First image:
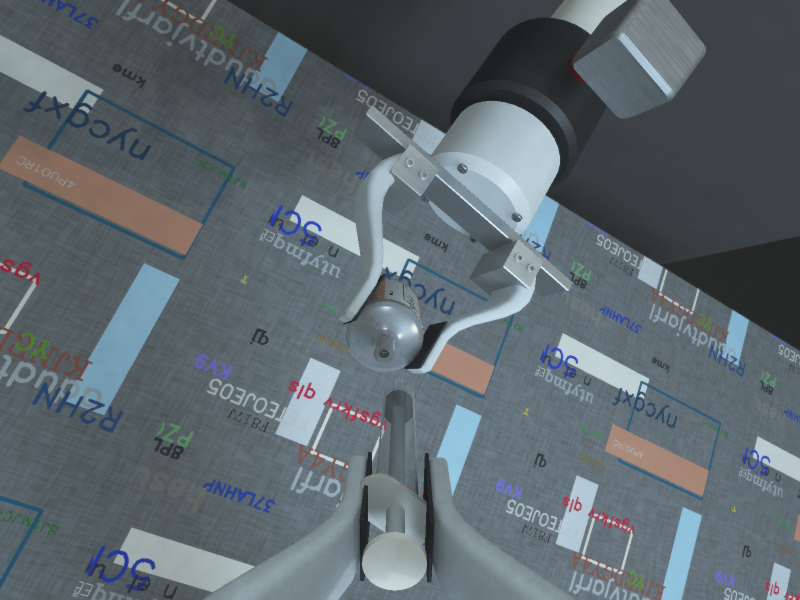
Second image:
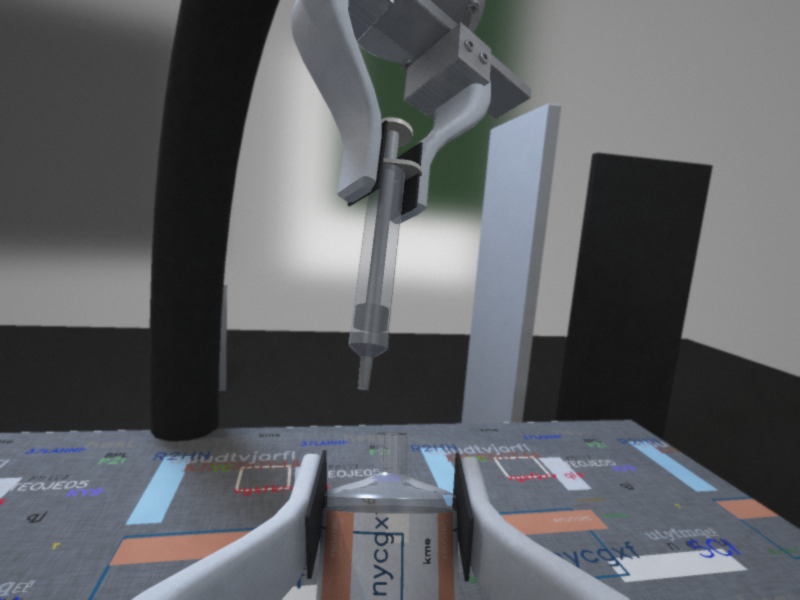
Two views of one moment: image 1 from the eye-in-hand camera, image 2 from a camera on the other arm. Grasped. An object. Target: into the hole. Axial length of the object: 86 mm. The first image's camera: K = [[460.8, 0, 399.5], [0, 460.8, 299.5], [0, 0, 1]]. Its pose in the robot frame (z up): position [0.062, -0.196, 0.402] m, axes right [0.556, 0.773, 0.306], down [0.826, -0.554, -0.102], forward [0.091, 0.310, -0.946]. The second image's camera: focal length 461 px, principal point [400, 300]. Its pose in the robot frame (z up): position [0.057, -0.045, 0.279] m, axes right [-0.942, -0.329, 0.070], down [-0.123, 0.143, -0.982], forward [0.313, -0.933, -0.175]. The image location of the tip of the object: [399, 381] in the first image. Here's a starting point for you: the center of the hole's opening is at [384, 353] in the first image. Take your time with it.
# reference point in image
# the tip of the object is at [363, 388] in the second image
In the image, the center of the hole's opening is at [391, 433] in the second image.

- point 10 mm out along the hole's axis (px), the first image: [383, 365]
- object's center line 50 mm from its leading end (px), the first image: [397, 458]
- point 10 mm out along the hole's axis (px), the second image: [392, 396]
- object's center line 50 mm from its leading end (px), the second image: [381, 227]
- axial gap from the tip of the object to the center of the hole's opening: 1.2 cm
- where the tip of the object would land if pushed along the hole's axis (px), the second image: [361, 433]
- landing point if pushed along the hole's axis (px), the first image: [398, 366]
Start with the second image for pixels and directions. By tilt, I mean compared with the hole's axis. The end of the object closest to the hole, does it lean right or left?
It leans left.
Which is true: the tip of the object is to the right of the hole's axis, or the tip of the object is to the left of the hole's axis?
left
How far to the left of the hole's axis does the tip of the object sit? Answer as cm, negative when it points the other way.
0.8
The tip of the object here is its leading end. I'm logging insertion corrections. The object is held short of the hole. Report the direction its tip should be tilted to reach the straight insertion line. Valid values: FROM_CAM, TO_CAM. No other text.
TO_CAM
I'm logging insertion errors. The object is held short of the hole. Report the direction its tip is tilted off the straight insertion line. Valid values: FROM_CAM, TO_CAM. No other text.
FROM_CAM
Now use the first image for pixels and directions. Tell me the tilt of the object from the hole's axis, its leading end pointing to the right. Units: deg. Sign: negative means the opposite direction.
1
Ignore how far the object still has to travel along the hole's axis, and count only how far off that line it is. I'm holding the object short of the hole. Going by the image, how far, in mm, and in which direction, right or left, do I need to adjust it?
6 mm, left
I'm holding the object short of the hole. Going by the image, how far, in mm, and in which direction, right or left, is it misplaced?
6 mm, right
